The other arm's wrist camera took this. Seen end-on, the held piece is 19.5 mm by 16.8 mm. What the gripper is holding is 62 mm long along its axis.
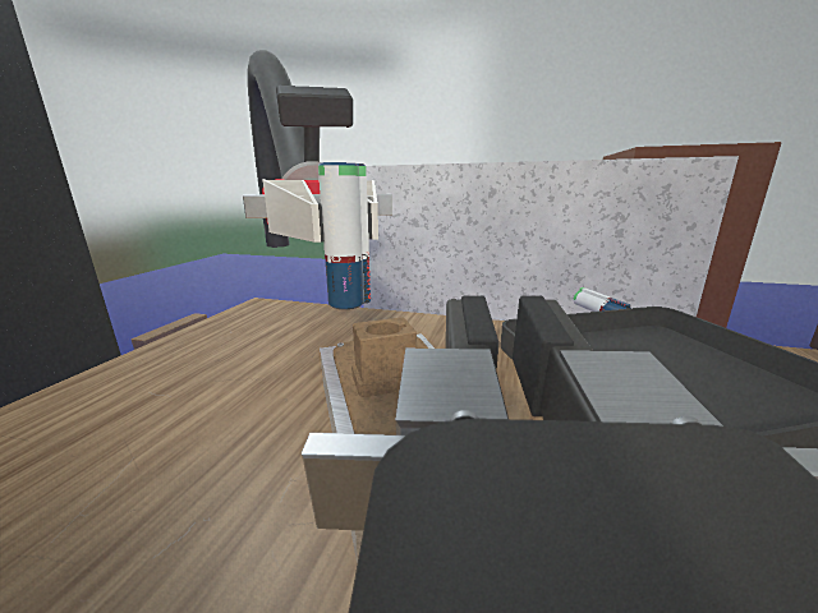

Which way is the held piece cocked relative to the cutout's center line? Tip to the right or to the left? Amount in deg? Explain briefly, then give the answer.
Tip at (346, 304)
50 mm back along its center line: (340, 193)
If it were straight, that would be at (338, 193)
The difference has a component of 2.0 px to the right
At about 2.39 px/mm, that's 2.0 / 2.39 = 0.8 mm
Its tail end leans asin(0.8 / 50) = 1° that way, so its tip points to the left
=> left, 1 degree
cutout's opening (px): (383, 327)
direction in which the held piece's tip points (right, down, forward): [0.00, 0.94, 0.34]
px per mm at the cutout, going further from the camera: 0.8
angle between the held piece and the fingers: 90 degrees
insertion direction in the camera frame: [0.01, 0.94, 0.33]
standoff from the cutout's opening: 11.6 mm
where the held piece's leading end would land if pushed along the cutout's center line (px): (348, 327)
